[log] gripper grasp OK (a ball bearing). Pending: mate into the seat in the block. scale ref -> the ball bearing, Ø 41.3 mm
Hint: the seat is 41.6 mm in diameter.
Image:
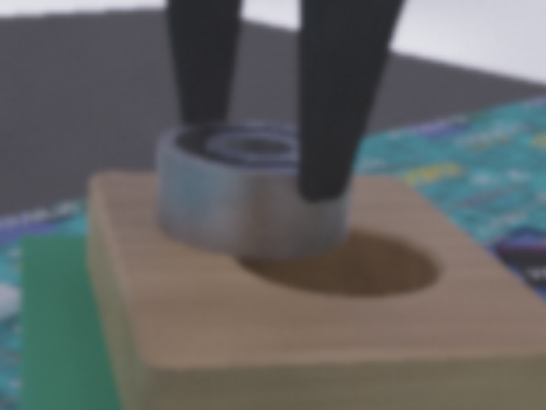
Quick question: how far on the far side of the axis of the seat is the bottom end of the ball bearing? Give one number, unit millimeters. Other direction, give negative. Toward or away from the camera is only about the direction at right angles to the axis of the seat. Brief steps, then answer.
Bottom at [252, 225], seat at [338, 256]
Gap along the axis ≈ 0.1 mm
Pushed straight in, it lands at [252, 225]
Its miss has a component of 23.1 px away from the camera
Scale that way ≈ 1.56 px/mm
Offset = 23.1 / 1.56 = 14.8 mm
=> 14.8
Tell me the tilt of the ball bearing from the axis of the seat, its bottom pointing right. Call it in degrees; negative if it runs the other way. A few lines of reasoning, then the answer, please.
Bottom at [252, 225]
10 mm back along its center line: [255, 180]
If it were straight, that would be at [255, 180]
The difference has a component of 0.0 px left
At about 4.73 px/mm, that's 0.0 / 4.73 = 0.0 mm
Its top leans asin(0.0 / 10) = 0° that way
=> 0
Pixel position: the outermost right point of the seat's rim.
[439, 265]
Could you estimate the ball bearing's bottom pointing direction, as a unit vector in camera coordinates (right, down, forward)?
[-0.09, 0.93, 0.35]
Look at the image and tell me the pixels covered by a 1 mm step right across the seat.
4.9
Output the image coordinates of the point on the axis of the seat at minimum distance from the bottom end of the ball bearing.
[338, 255]
